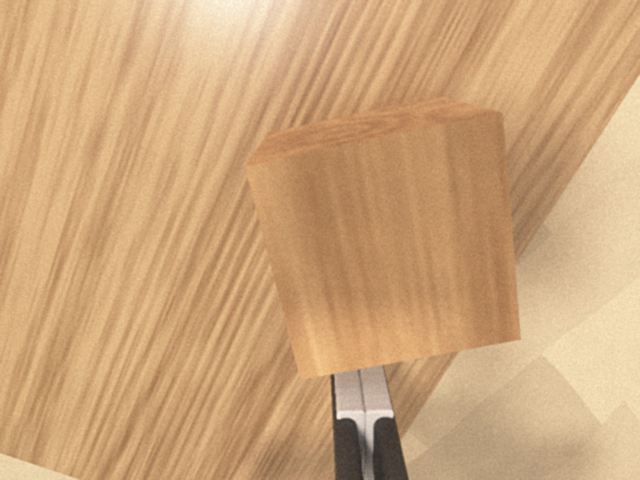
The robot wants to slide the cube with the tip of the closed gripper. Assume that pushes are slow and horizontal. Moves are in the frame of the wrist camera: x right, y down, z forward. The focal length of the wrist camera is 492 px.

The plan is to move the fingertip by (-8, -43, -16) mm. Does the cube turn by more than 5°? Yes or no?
Yes
